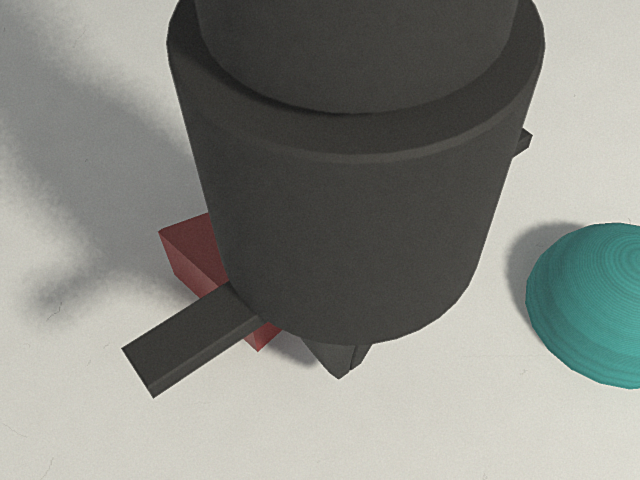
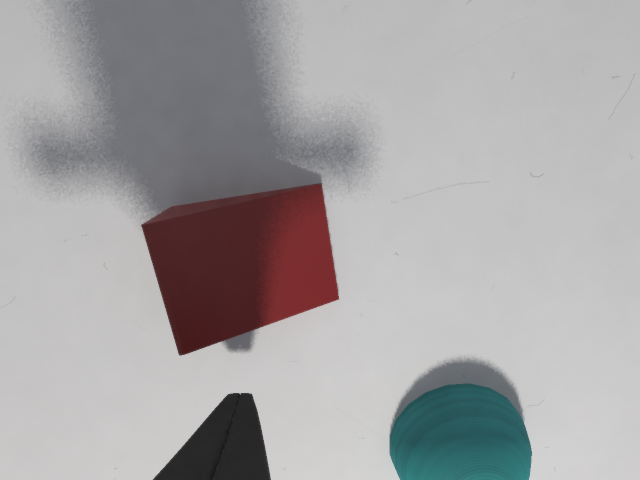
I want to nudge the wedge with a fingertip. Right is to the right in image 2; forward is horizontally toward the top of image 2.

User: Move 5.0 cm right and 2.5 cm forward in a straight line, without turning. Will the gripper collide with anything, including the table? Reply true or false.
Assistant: false
